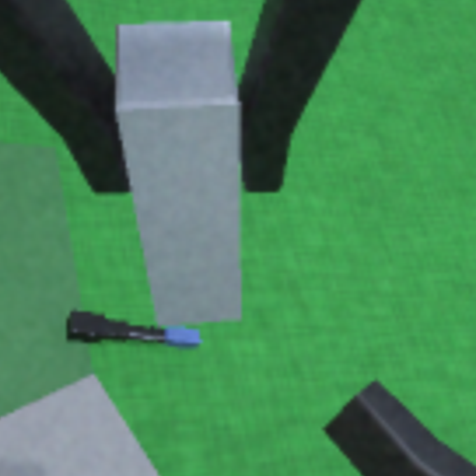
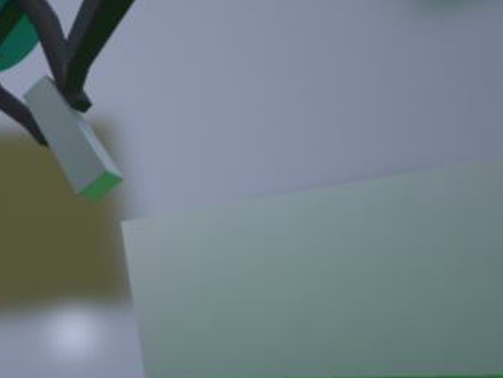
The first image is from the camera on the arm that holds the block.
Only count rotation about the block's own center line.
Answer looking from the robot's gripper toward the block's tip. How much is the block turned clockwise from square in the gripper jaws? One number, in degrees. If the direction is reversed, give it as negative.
-6
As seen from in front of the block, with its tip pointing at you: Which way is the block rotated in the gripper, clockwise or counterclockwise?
clockwise
